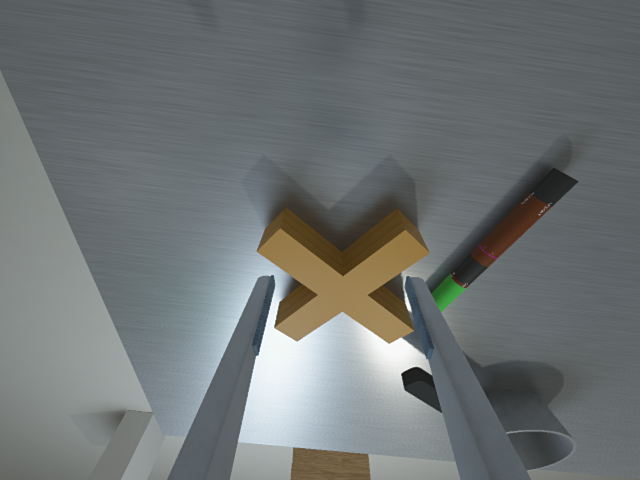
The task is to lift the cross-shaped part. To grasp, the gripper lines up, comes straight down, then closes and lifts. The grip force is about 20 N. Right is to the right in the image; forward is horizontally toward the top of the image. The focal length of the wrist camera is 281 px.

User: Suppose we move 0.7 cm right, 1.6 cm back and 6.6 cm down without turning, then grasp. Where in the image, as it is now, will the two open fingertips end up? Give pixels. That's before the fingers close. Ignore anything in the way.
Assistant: (302, 235) and (391, 235)

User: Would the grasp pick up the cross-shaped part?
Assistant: No
